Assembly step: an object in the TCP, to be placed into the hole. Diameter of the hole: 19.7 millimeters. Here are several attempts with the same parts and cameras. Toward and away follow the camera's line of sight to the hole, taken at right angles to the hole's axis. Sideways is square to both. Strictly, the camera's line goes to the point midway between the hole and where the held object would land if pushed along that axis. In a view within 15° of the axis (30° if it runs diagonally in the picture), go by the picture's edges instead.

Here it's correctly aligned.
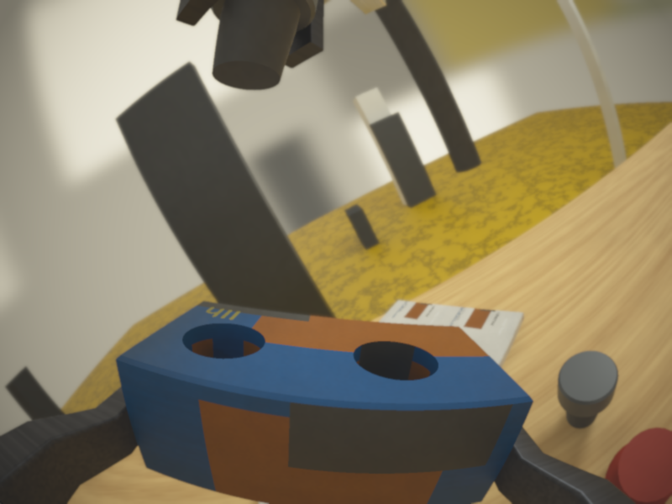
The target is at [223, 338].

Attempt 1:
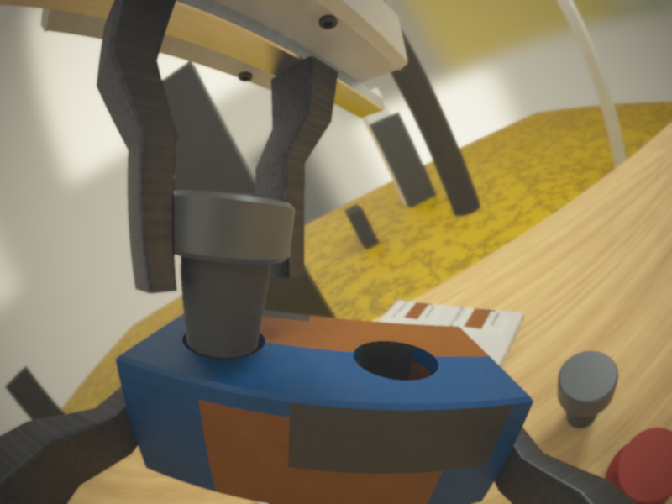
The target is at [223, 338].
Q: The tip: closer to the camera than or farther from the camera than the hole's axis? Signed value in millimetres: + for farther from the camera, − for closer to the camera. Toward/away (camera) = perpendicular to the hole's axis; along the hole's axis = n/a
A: -3
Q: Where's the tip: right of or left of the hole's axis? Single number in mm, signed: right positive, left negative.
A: 0
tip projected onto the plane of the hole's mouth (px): [222, 345]
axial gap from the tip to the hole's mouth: 1 mm

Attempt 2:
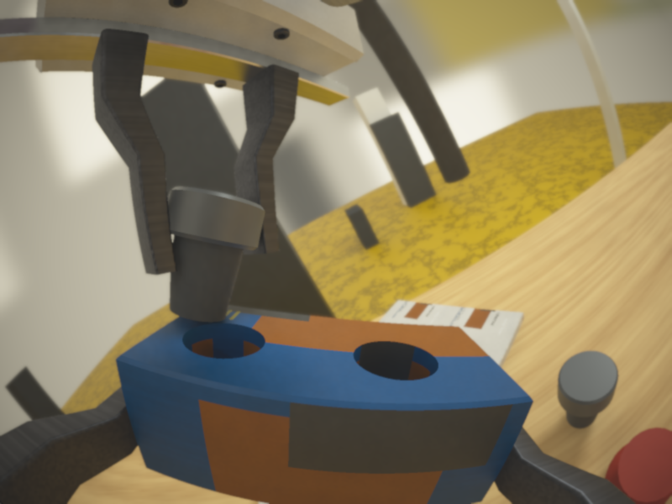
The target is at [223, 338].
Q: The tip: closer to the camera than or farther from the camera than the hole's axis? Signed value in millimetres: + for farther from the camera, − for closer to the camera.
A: +14
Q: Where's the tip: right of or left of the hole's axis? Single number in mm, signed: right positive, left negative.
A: -7
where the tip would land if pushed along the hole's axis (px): [197, 317]
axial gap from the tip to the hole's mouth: 1 mm

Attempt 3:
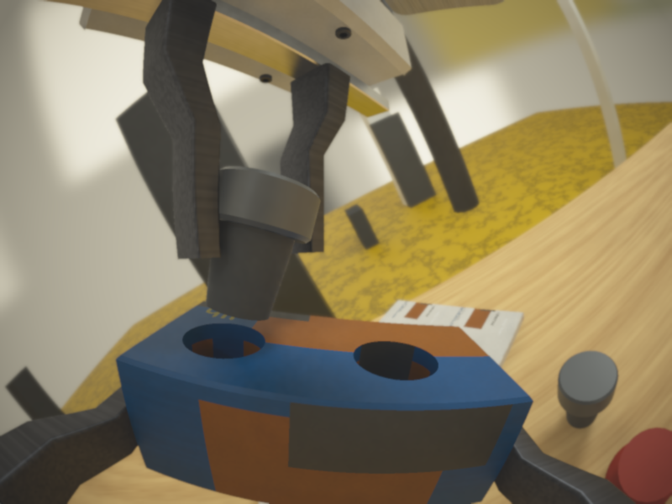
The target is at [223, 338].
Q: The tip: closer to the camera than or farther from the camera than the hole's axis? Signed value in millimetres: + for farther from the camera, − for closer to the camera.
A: +4
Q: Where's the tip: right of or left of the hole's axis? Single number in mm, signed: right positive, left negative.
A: +3
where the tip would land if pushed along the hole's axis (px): [237, 332]
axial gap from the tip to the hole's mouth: 6 mm

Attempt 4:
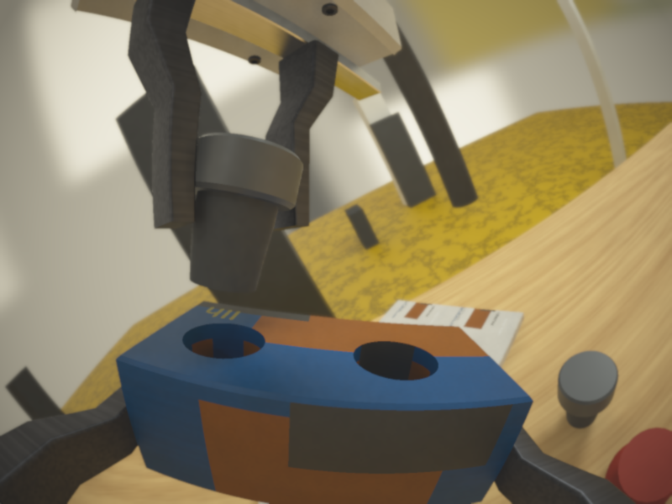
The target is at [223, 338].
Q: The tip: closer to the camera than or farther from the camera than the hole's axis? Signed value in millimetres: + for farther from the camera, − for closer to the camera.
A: +3
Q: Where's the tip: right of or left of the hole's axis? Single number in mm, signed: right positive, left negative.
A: 0
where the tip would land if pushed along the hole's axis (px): [222, 333]
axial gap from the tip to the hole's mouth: 12 mm

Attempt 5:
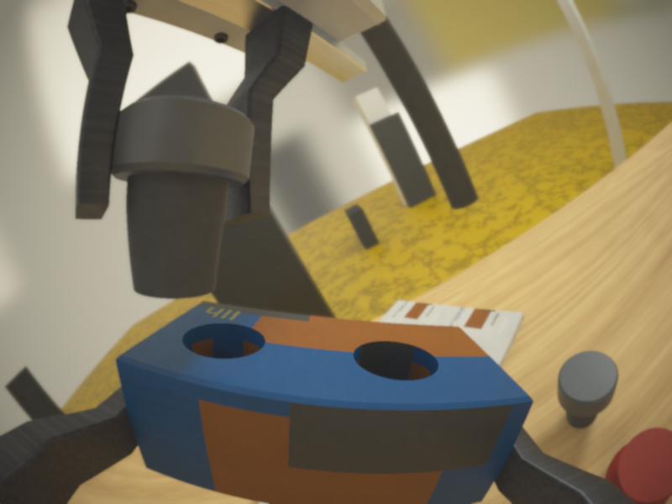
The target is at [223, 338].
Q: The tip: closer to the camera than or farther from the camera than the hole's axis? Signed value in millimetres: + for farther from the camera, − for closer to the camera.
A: -9
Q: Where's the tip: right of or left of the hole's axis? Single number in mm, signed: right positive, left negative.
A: -10
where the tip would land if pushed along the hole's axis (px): [178, 357]
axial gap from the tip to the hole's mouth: 15 mm

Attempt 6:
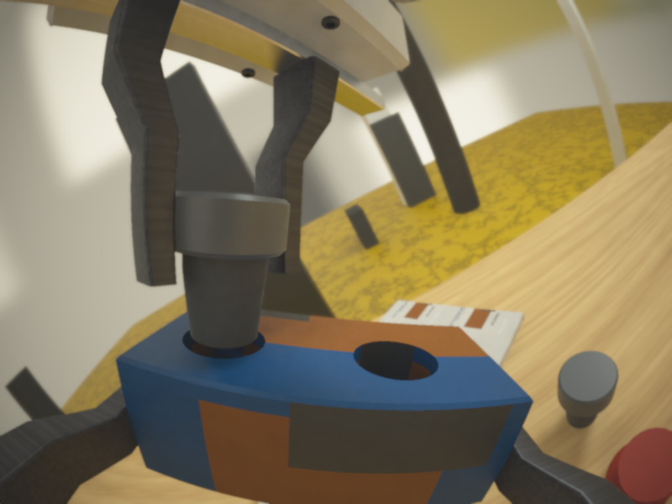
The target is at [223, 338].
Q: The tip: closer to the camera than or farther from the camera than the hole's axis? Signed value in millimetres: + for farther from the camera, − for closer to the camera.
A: 0
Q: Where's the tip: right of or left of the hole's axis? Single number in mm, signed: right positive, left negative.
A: 0
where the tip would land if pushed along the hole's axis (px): [224, 338]
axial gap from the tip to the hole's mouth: 1 mm

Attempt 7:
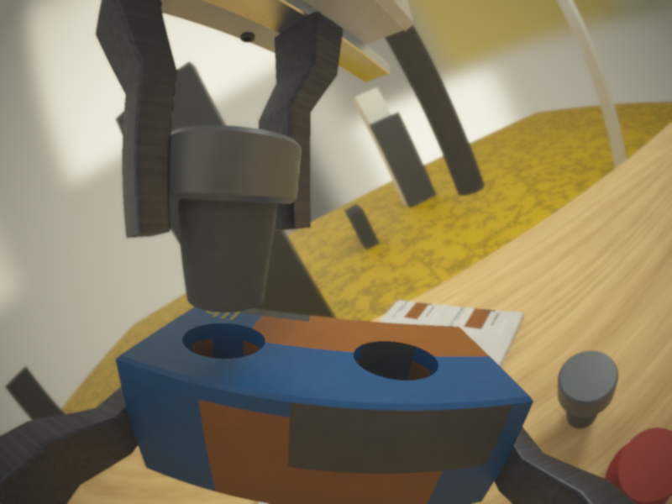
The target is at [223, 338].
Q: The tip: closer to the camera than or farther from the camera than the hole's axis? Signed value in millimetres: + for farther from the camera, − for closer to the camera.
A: -6
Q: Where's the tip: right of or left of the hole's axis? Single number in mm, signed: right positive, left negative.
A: 0
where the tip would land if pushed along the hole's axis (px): [225, 350]
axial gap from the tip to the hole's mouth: 12 mm
